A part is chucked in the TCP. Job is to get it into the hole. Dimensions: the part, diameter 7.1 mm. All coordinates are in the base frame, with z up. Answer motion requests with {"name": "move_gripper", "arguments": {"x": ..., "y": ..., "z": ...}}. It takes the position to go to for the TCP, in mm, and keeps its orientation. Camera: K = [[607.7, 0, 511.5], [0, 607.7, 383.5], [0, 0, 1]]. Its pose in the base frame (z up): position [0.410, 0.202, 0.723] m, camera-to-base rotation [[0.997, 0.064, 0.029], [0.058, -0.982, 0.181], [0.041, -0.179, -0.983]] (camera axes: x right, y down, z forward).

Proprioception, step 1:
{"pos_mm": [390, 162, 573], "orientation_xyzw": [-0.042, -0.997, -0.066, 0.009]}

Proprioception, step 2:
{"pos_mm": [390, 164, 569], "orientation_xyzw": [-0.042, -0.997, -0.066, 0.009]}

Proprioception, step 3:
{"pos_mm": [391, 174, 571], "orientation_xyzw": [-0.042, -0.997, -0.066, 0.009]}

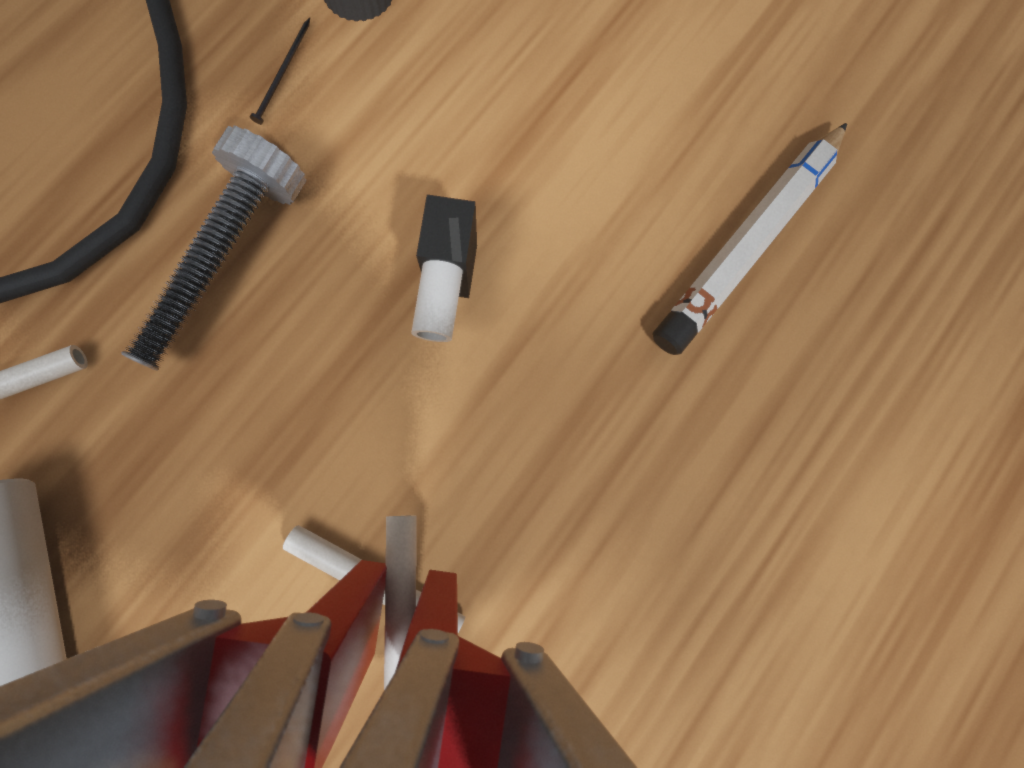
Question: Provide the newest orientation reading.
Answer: [-0.042, -0.997, -0.066, 0.009]
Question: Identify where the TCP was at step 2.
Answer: [390, 164, 569]
